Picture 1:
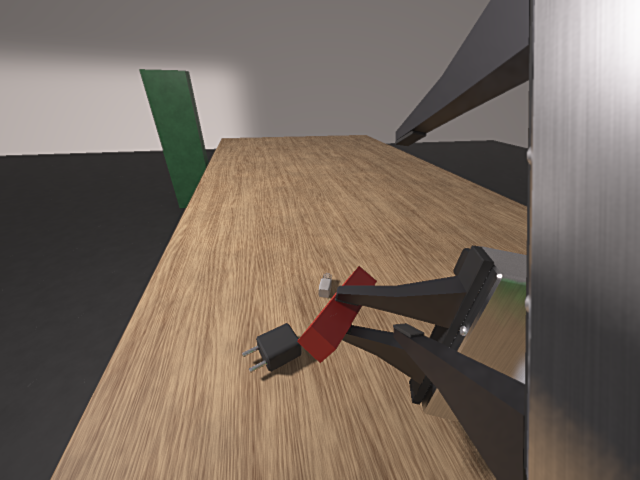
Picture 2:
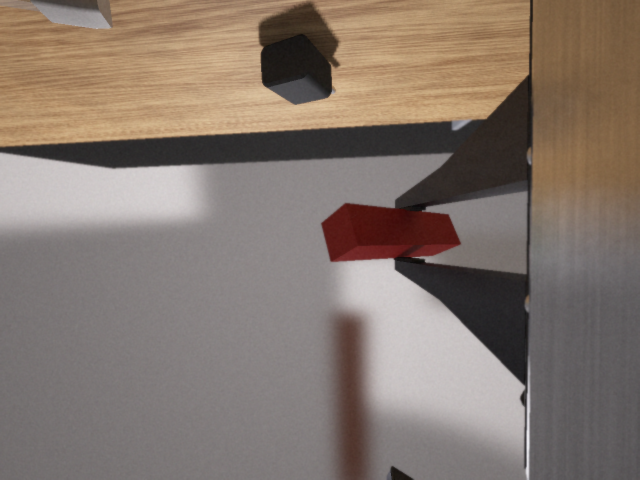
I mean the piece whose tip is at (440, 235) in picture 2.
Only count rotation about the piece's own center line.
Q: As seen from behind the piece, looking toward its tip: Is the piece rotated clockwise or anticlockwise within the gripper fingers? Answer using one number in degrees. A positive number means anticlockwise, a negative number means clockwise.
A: 24
